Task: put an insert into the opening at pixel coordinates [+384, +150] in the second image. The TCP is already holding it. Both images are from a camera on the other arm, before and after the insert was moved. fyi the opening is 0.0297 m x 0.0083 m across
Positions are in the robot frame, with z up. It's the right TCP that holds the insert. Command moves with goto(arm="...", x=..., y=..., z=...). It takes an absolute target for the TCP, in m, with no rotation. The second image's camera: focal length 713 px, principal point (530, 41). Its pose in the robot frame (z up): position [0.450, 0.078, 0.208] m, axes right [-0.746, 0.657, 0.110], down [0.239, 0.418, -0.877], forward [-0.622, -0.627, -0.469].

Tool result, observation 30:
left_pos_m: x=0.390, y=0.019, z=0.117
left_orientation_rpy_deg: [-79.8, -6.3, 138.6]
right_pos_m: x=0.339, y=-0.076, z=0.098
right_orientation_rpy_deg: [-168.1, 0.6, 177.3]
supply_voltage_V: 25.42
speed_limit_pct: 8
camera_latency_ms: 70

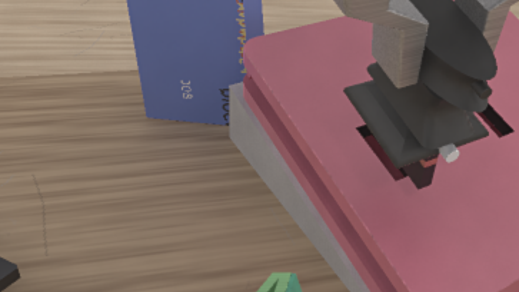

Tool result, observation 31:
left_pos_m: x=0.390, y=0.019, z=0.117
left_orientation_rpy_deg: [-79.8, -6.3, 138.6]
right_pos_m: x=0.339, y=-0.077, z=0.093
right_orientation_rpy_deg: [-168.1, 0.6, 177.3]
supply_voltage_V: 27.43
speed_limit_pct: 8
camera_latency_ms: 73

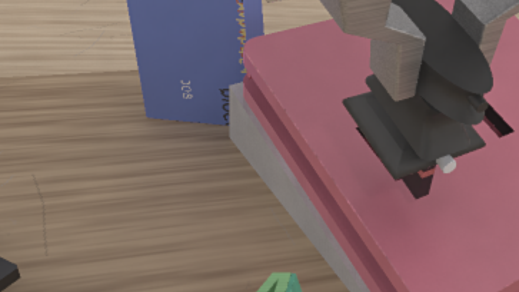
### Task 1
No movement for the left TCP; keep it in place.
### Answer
goto(arm="left", x=0.390, y=0.019, z=0.117)
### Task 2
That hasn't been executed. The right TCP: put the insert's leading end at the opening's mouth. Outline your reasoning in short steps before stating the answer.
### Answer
Now at x=0.339, y=-0.077, z=0.093
Move by x=-0.004, y=-0.020, z=-0.005
x: 0.339 - 0.004 = 0.335
y: -0.077 - 0.020 = -0.097
z: 0.093 - 0.005 = 0.088
Answer: goto(arm="right", x=0.335, y=-0.097, z=0.088)
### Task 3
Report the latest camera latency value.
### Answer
73 ms
